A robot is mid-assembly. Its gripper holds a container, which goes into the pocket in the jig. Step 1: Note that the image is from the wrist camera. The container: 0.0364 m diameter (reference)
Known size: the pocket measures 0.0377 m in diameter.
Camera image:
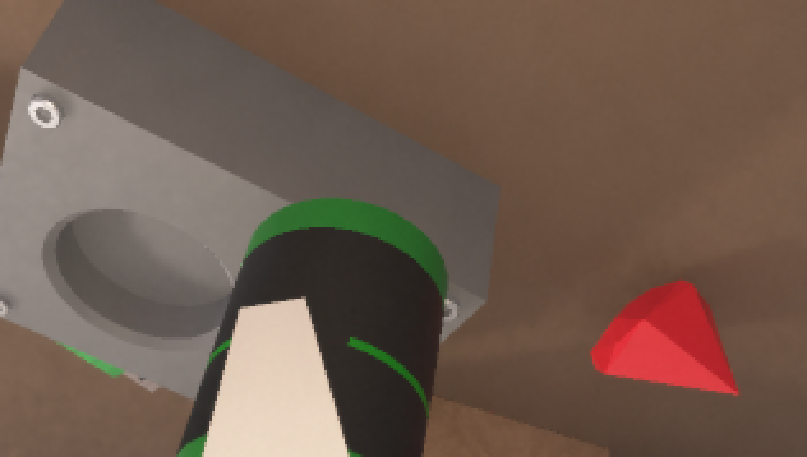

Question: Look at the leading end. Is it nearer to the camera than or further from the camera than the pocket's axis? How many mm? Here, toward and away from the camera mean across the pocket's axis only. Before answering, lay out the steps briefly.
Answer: Leading end at (347, 269), pocket at (141, 286)
Gap along the axis ≈ 2.2 mm
Pushed straight in, it lands at (349, 260)
Its miss has a component of 92.8 px nearer to the camera
Scale that way ≈ 3.41 px/mm
Offset = 92.8 / 3.41 = 27.2 mm
So: 27.2 mm nearer

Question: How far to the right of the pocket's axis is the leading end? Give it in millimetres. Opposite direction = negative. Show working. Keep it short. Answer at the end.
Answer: Leading end at (347, 269), pocket at (141, 286)
Gap along the axis ≈ 2.2 mm
Pushed straight in, it lands at (349, 260)
Its miss has a component of 188.5 px to the right
Scale that way ≈ 5.21 px/mm
Offset = 188.5 / 5.21 = 36.2 mm
So: 36.2

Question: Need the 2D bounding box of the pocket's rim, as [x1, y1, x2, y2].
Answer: [52, 216, 230, 345]

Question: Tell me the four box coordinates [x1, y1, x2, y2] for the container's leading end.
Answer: [260, 199, 437, 328]

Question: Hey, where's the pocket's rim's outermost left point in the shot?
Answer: (51, 255)

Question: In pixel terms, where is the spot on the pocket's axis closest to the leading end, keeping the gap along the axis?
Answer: (137, 294)

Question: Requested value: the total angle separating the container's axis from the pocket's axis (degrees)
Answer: 0
